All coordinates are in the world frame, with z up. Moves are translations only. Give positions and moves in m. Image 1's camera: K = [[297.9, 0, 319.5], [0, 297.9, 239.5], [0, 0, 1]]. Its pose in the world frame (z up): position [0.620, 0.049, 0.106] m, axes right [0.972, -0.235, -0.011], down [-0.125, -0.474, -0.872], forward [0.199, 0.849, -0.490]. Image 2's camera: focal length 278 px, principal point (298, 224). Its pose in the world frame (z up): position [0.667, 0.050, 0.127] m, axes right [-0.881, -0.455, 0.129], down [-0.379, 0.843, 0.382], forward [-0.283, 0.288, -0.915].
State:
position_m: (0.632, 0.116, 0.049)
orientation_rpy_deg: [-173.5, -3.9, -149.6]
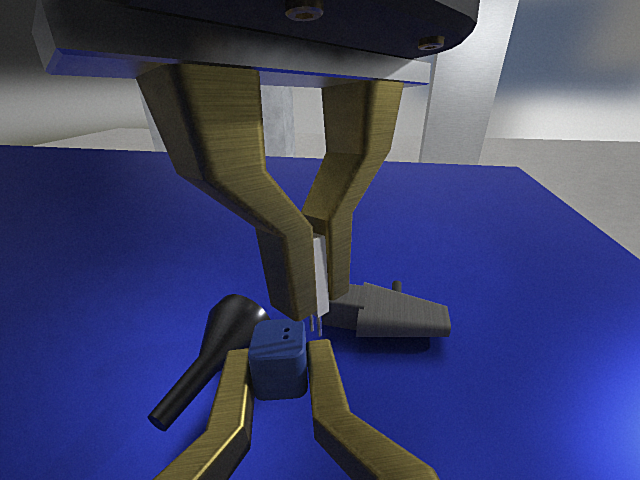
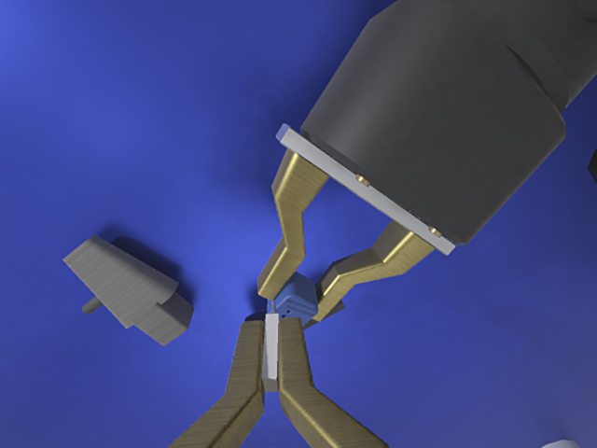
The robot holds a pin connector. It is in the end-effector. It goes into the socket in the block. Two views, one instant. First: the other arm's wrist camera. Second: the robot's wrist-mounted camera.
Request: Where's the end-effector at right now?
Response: (0.632, 0.116, 0.049)

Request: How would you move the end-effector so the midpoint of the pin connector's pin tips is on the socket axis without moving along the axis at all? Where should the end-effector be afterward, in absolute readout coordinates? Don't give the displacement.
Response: (0.623, 0.122, 0.048)

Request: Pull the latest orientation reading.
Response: [-173.5, -3.9, -149.6]
